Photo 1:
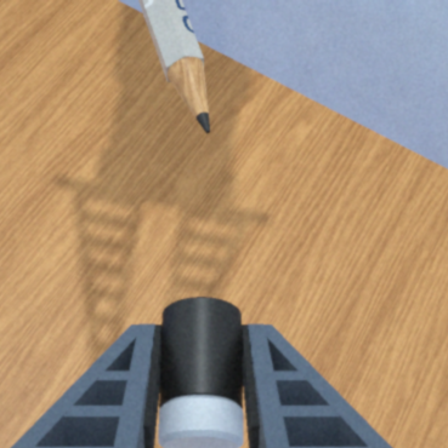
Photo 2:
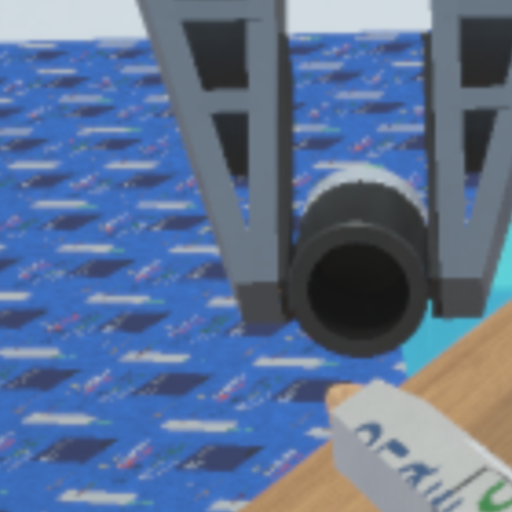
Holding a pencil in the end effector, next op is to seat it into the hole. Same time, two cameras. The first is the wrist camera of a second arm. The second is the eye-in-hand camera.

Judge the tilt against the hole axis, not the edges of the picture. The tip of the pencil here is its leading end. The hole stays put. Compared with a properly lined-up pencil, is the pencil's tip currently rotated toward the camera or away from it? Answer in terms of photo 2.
The tip is rotated 7° away from the camera.

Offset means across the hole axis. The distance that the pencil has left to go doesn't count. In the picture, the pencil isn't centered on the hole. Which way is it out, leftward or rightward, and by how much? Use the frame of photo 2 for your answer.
Leftward, 1.8 mm

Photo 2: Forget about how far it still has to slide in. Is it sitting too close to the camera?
Yes

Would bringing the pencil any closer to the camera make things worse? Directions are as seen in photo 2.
Yes

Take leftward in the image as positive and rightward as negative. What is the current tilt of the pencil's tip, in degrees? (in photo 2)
16°

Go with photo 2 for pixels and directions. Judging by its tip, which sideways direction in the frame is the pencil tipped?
Left
